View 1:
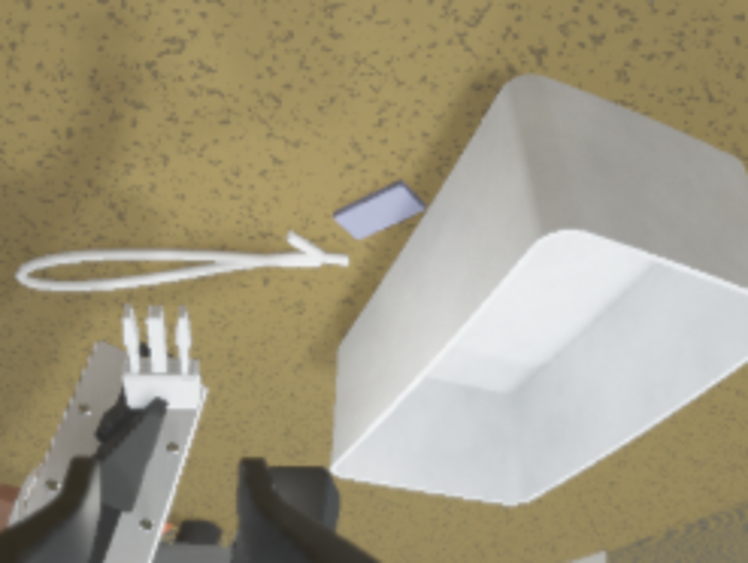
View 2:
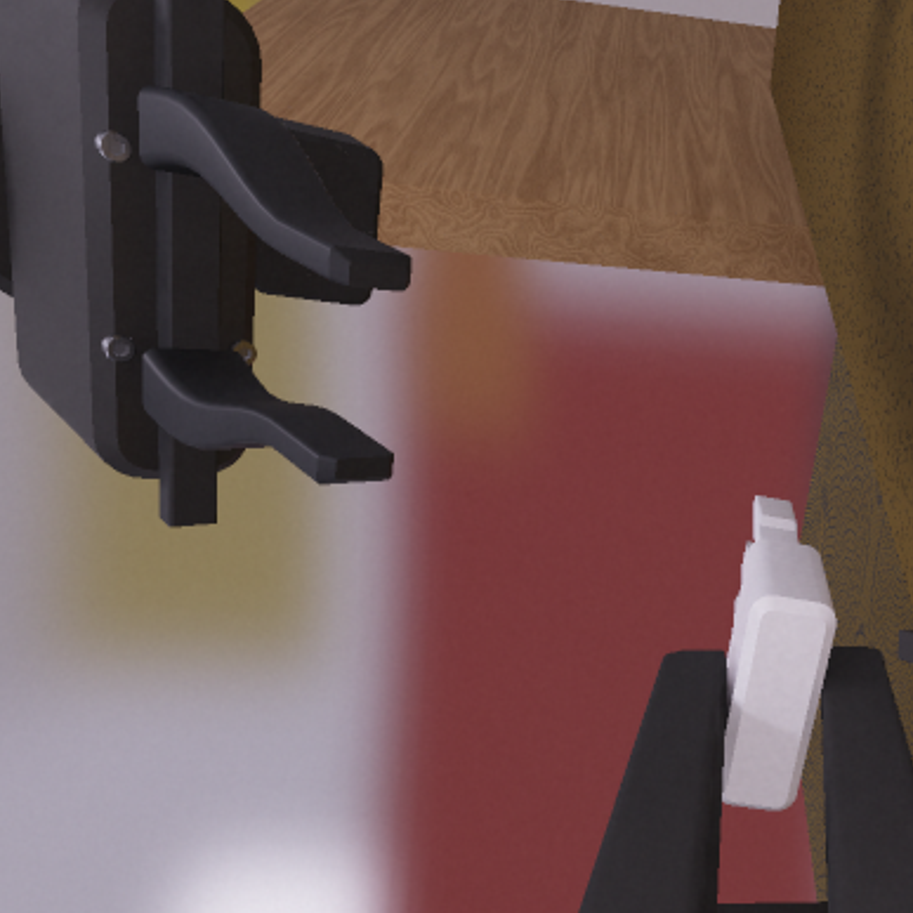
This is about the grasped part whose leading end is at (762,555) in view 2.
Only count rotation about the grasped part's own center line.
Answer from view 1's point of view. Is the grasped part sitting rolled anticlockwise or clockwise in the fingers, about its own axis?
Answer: anticlockwise
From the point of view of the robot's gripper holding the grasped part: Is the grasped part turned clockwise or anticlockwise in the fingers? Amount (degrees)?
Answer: clockwise, 13°
